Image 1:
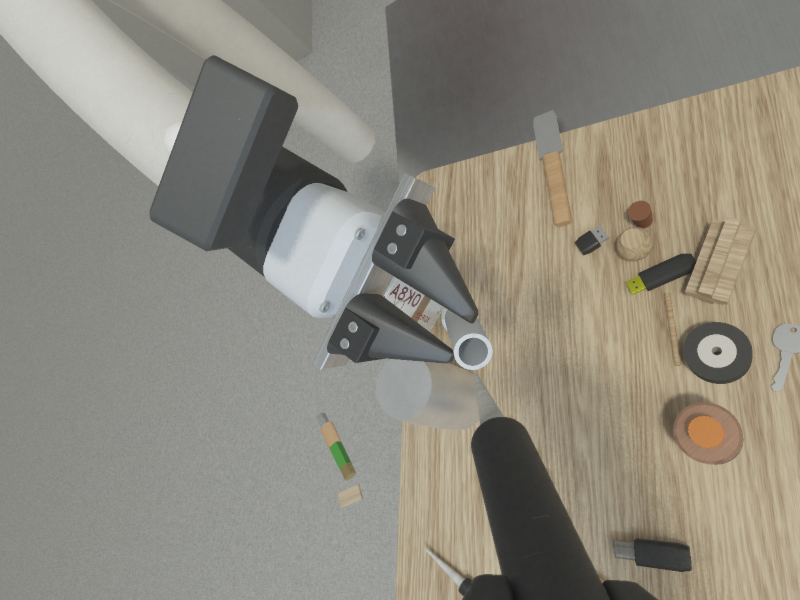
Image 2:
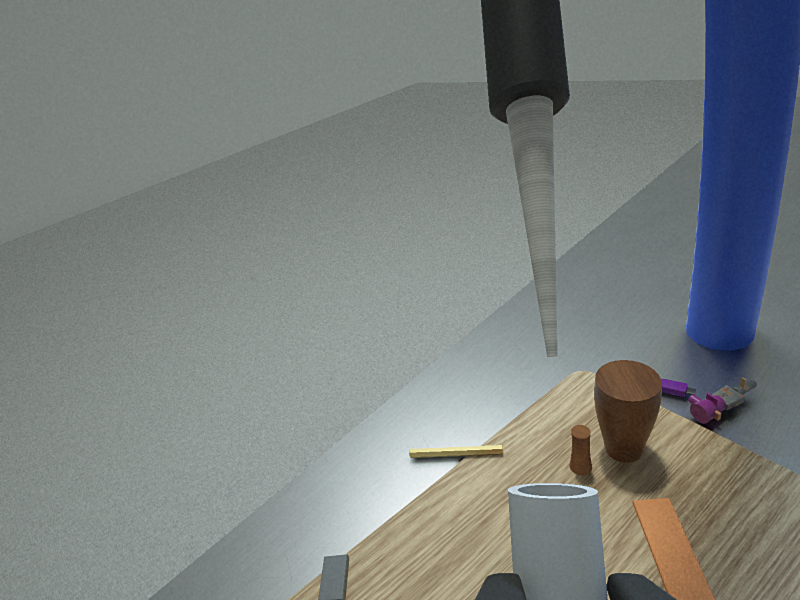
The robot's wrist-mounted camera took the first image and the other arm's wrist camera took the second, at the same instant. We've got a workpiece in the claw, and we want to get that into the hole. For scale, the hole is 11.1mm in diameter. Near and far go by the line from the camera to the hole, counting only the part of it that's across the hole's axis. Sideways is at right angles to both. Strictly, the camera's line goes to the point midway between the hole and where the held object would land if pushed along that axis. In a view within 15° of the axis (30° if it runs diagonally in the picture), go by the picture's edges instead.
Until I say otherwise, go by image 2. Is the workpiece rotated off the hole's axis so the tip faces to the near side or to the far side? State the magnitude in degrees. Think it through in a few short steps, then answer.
If it were straight, the workpiece would be seen about 94° from end-on
It's seen about 93° from end-on
Its back end leans 94 - 93 = 1° to the near side, so its tip points to the far side
So: 1° to the far side
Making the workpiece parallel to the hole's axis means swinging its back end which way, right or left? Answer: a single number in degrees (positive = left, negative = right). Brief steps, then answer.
Tip at (552,356)
50 mm back along its center line: (527,87)
If it were straight, that would be at (531,89)
The difference has a component of 3.7 px left
At about 5.57 px/mm, that's 3.7 / 5.57 = 0.7 mm
Its back end leans asin(0.7 / 50) = 1° that way, so its tip points right
So: -1
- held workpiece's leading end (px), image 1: (476,375)
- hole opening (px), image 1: (473,351)
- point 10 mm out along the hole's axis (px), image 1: (476,361)
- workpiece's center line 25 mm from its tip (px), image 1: (487,407)
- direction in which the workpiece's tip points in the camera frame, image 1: [0.01, -0.22, 0.98]
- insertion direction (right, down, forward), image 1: [0.01, -0.24, 0.97]
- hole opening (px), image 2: (551,490)
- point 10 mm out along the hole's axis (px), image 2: (547,427)
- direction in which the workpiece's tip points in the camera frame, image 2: [0.04, 0.98, -0.17]
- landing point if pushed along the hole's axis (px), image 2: (563,491)
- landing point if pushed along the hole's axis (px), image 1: (468,353)
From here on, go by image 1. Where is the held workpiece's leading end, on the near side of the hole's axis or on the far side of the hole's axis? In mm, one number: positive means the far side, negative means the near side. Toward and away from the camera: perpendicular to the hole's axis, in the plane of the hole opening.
+0.1
